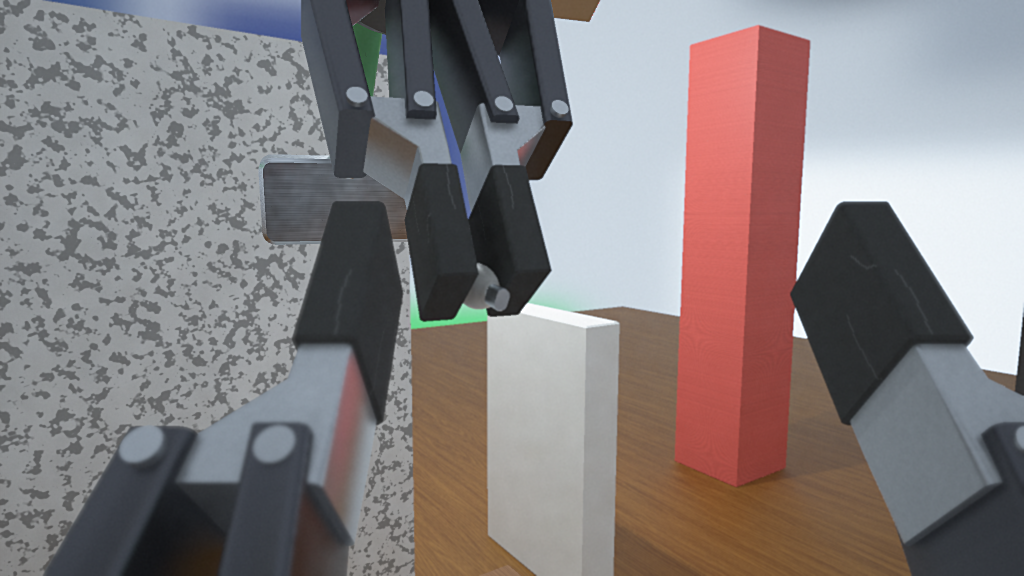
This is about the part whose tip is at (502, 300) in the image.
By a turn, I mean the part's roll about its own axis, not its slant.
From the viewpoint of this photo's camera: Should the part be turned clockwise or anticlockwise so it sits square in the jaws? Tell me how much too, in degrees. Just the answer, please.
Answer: Anticlockwise, 17°

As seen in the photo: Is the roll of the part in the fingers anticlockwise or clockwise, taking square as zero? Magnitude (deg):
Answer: Clockwise, 17°

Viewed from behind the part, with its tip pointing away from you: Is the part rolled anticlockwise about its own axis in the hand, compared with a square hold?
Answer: Yes
